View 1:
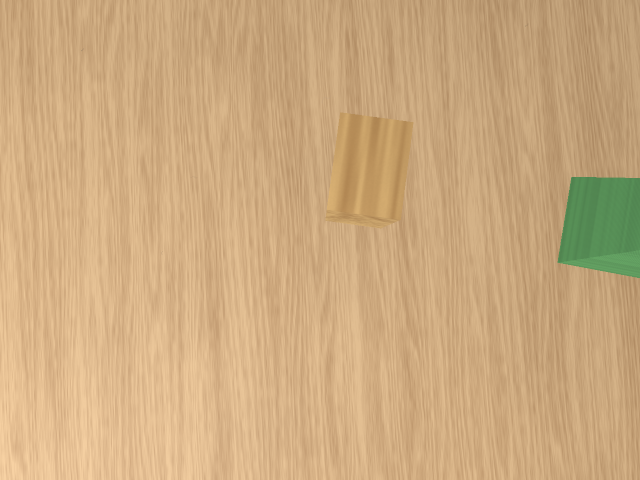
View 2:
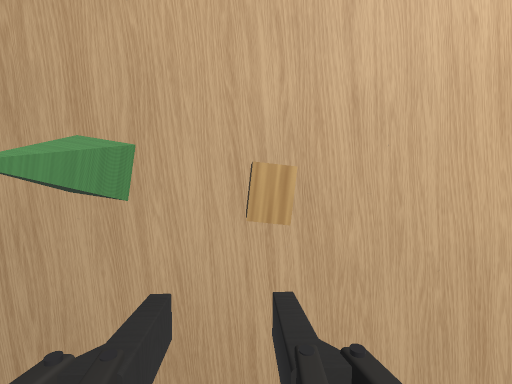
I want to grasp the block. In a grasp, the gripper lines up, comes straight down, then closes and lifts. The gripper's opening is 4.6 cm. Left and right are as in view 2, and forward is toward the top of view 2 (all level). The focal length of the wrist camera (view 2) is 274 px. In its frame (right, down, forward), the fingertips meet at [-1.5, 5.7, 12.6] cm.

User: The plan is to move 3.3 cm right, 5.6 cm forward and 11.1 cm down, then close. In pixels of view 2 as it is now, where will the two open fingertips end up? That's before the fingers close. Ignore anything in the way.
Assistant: [244, 185] and [297, 185]

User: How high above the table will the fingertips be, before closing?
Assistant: 1.2 cm

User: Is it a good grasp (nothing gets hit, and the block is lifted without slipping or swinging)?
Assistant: Yes
